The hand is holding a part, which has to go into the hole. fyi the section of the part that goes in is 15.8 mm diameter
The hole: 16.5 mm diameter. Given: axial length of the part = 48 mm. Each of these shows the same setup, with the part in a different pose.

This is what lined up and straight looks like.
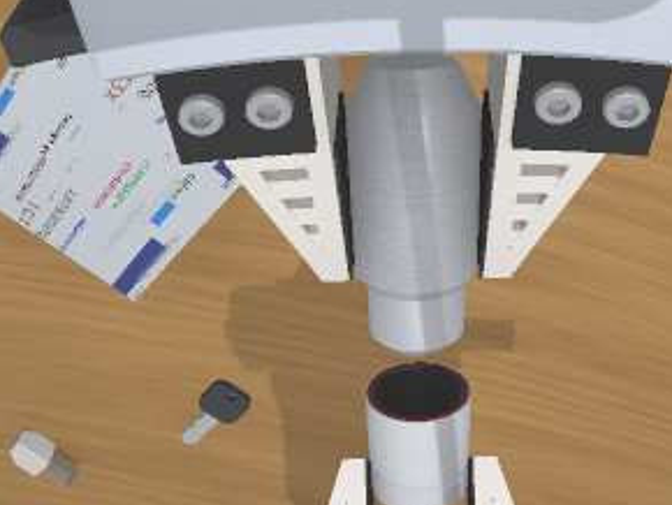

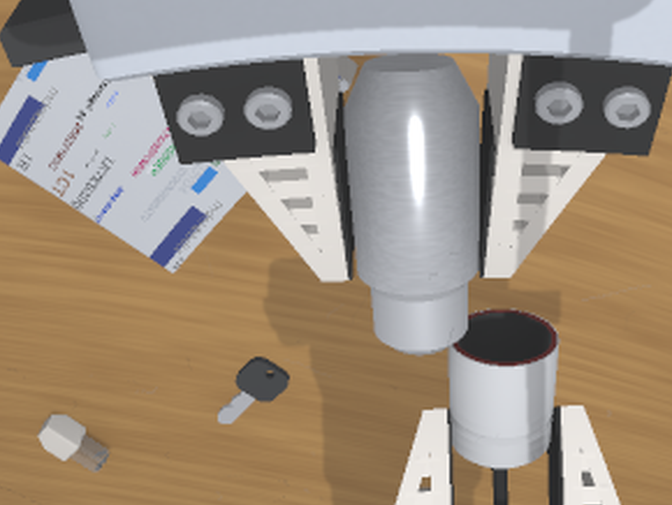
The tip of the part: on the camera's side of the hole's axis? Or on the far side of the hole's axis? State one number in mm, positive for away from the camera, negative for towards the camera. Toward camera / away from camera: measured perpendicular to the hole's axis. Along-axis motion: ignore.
-0.7
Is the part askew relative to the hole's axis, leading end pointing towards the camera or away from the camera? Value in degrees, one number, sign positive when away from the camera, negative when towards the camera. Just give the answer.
+1
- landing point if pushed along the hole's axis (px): [421, 338]

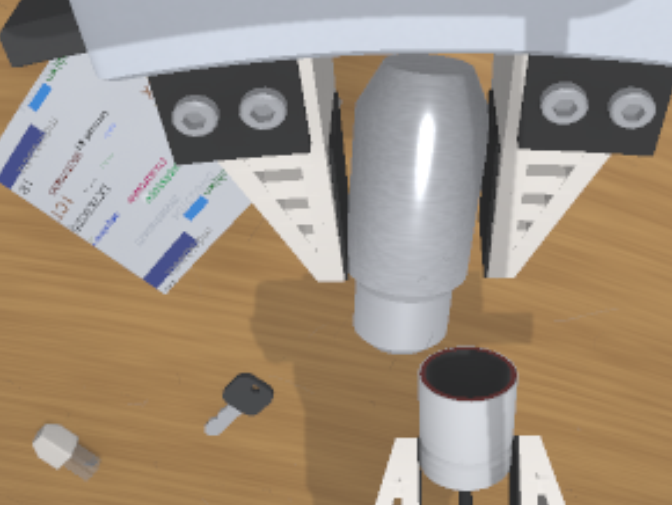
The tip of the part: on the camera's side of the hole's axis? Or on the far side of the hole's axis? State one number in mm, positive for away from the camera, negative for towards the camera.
-9.3
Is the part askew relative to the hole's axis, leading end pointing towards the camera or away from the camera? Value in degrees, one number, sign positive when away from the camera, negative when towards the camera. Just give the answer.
+2
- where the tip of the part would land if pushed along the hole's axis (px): [401, 401]

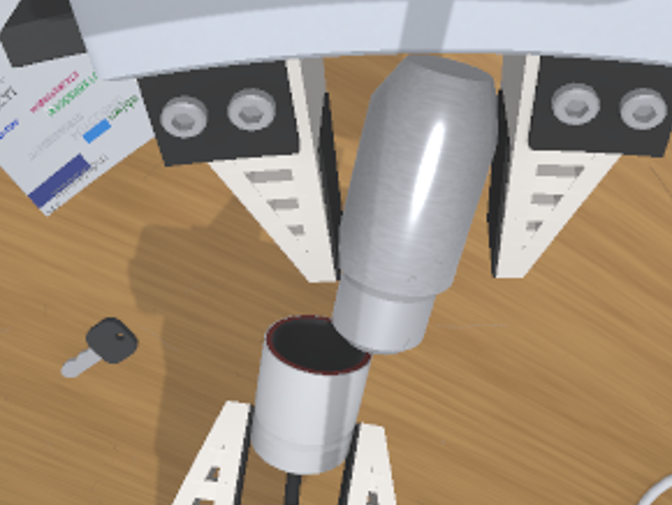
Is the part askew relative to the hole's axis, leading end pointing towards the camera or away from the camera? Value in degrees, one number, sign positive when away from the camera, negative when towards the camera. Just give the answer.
0
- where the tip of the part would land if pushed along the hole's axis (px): [370, 354]

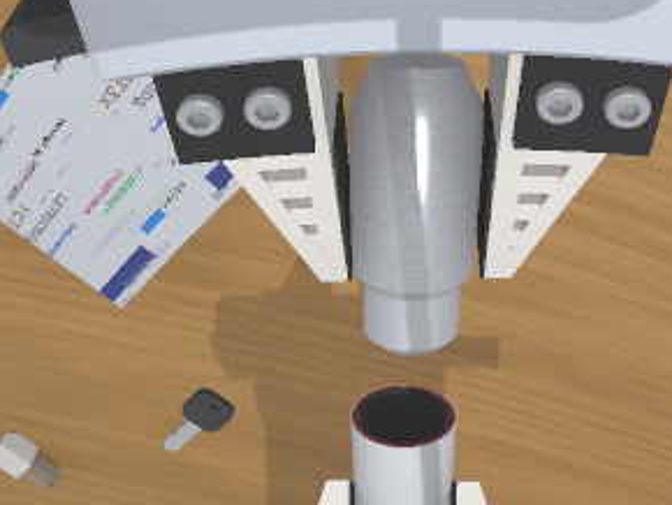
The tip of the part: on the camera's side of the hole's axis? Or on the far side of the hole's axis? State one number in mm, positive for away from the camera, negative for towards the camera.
+2.2
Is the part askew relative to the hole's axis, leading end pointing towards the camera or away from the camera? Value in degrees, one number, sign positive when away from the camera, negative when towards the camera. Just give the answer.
0
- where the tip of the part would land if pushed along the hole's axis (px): [409, 407]

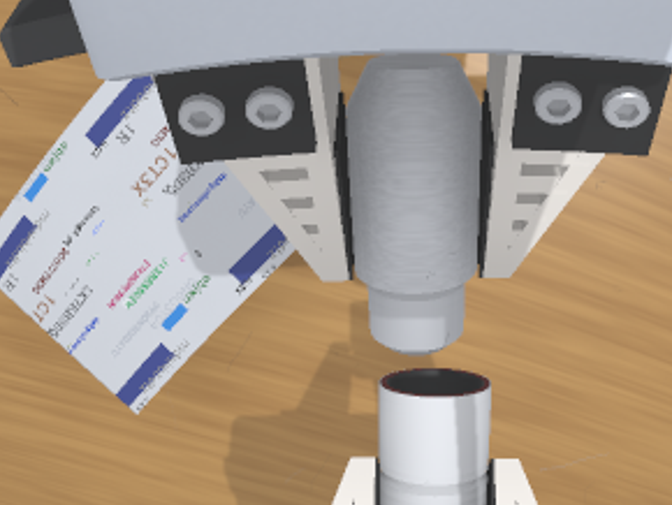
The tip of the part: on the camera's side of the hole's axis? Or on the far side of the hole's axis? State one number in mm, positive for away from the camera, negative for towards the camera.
+3.8
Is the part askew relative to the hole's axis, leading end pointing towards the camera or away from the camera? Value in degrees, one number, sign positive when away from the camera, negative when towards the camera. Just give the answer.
+20
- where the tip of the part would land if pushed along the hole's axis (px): [416, 375]

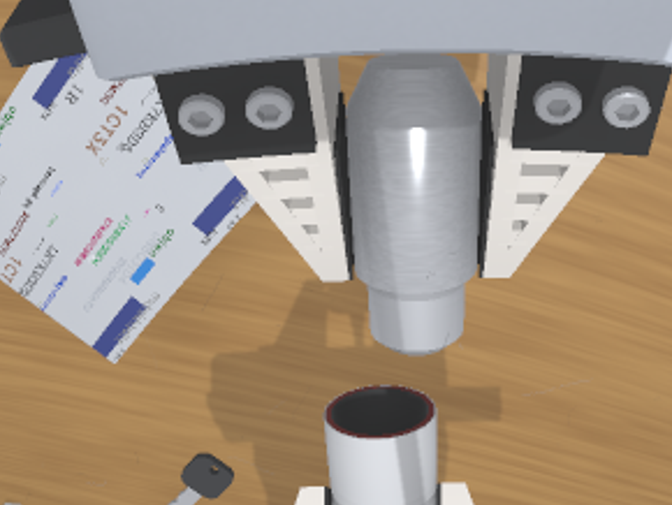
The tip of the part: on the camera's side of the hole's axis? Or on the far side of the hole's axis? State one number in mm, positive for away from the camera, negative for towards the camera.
+7.7
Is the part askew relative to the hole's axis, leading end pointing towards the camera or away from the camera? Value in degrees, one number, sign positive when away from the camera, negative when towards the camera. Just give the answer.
+8
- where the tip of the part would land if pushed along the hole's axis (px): [418, 388]

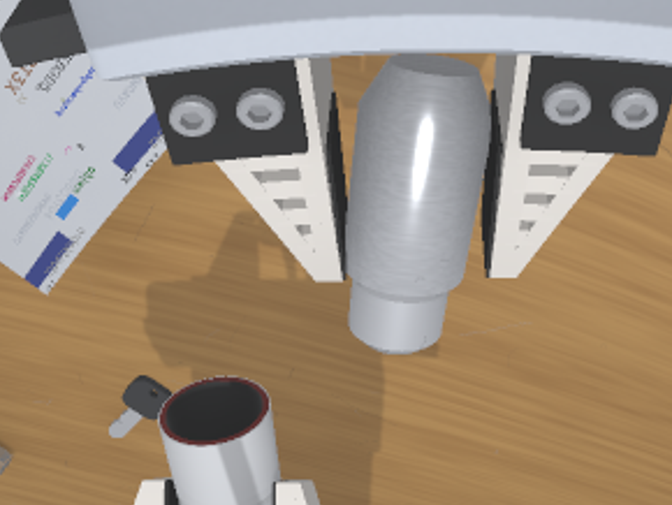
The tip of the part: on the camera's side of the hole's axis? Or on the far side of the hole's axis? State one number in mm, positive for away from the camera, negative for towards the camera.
+8.6
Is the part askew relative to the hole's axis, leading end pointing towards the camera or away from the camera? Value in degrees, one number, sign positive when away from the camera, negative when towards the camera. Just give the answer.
+2
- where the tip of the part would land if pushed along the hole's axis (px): [393, 361]
